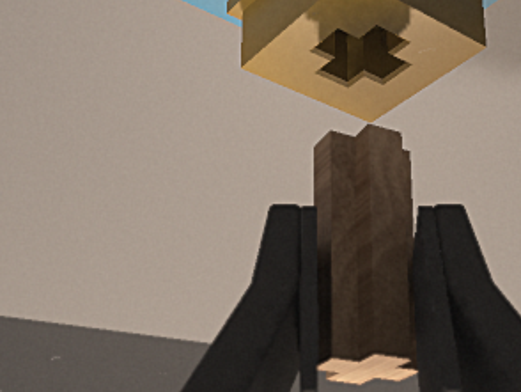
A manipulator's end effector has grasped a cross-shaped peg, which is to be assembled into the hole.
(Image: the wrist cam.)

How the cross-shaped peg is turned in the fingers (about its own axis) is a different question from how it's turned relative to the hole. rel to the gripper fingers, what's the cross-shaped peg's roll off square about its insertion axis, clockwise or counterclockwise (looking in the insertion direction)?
clockwise

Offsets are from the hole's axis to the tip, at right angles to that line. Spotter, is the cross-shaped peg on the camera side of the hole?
No

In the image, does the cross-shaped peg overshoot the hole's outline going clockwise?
No.

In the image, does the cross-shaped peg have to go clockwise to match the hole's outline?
Yes.

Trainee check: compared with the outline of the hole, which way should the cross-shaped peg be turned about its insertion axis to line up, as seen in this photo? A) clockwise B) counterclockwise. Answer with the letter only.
A
